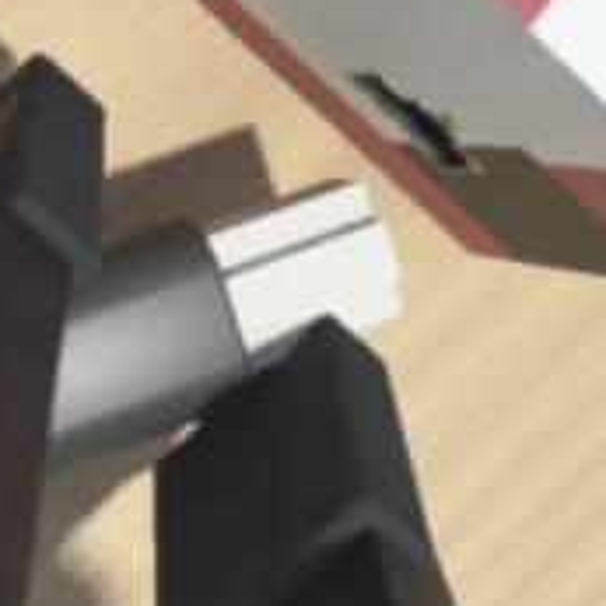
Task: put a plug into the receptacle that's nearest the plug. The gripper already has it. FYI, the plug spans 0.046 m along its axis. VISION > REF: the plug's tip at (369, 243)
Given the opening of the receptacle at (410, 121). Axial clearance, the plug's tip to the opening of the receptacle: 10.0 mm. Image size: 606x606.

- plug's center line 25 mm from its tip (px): (96, 345)
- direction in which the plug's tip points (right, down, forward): [0.91, -0.31, 0.26]
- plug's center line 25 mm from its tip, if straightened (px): (183, 477)
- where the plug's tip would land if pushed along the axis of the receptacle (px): (441, 153)
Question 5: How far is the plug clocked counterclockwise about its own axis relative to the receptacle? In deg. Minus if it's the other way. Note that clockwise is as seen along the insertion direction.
-0.9
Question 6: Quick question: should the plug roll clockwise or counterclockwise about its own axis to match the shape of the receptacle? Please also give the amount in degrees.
counterclockwise, 0.9°
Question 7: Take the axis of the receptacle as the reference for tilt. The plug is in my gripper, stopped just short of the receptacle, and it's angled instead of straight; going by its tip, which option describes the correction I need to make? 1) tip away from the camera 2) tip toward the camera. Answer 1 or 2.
2
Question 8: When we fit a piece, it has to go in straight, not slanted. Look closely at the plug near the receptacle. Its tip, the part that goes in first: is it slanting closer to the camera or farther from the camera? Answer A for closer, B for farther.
B
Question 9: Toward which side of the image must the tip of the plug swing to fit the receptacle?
Left
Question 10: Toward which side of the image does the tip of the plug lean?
Right
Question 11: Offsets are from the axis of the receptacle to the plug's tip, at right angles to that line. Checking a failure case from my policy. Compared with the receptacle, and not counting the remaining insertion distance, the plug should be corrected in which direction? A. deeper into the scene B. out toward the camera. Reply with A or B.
B
